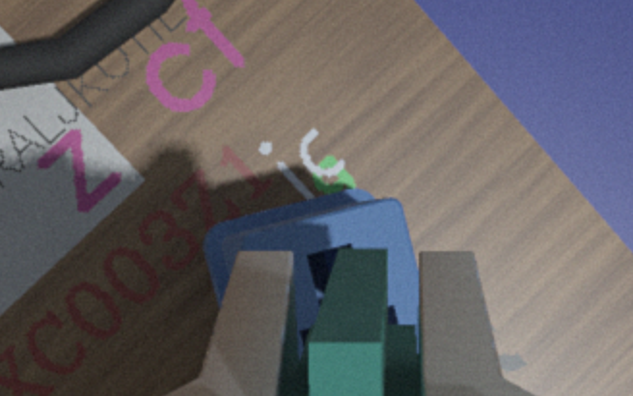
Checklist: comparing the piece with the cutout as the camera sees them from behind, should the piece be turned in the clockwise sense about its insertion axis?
No
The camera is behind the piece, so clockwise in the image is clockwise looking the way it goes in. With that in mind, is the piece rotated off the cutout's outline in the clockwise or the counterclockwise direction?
It's rotated off in the clockwise direction.
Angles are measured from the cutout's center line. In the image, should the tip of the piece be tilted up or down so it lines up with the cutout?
down
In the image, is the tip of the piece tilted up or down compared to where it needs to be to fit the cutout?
up
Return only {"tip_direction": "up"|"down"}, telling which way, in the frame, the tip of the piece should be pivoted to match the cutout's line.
{"tip_direction": "down"}
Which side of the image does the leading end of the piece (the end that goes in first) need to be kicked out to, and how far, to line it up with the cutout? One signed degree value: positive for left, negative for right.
12.7°
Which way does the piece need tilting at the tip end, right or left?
Left
